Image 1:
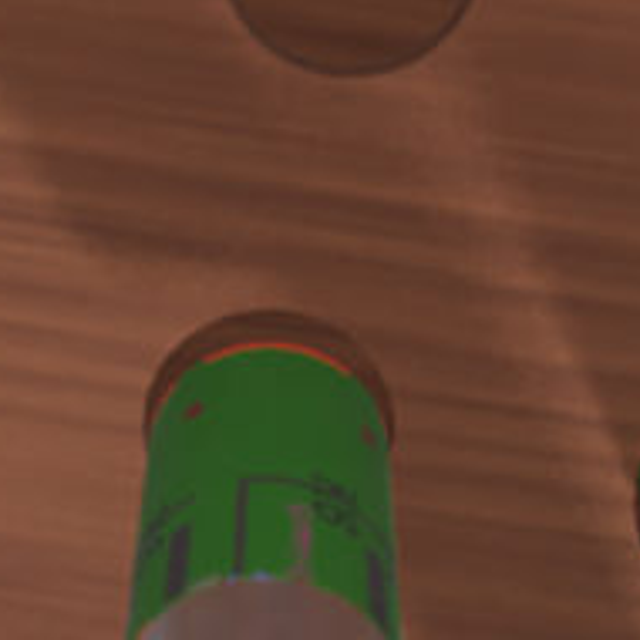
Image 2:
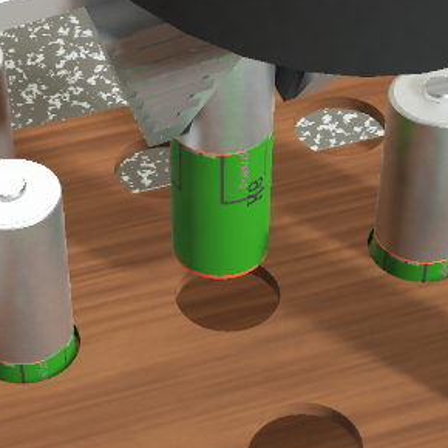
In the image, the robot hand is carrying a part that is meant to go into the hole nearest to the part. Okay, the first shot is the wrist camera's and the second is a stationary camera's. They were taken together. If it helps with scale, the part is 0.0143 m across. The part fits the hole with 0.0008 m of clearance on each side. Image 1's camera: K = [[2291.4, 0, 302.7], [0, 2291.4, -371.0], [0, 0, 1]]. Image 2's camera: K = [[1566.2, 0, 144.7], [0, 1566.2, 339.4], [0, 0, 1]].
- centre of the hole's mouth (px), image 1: x=268, y=426
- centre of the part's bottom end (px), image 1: x=268, y=450
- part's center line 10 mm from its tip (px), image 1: x=265, y=547
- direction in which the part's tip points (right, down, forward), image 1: [0.00, -0.18, 0.98]
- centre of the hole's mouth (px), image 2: x=227, y=293
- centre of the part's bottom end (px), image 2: x=220, y=247
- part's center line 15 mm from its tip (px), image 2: x=220, y=169
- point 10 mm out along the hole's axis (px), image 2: x=228, y=245
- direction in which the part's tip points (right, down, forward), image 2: [0.03, 0.69, 0.72]
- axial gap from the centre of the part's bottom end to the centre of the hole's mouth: 7 mm
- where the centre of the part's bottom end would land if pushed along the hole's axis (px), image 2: x=219, y=282
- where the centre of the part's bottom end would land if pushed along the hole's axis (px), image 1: x=269, y=387
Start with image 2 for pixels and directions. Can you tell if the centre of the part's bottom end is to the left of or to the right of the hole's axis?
left
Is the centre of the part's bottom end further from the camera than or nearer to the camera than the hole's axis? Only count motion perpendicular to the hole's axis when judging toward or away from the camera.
further
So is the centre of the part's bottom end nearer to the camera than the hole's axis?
no
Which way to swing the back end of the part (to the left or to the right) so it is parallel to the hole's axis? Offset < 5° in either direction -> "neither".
neither
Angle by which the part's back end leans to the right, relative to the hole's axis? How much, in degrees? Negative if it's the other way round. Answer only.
0
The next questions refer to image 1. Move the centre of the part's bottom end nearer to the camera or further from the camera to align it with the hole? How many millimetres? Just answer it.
3 mm further
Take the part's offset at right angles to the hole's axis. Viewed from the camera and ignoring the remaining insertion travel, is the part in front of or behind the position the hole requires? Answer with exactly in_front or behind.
in_front
